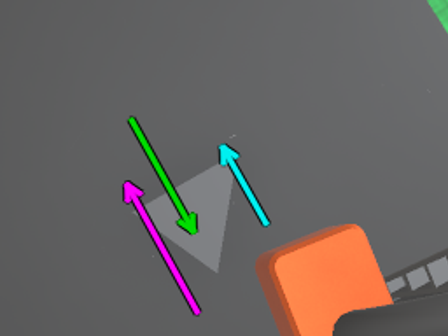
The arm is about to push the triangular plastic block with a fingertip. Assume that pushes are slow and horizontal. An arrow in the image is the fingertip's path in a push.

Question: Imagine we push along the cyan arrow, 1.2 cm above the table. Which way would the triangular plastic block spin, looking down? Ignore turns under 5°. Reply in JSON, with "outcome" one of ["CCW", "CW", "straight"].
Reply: {"outcome": "CCW"}
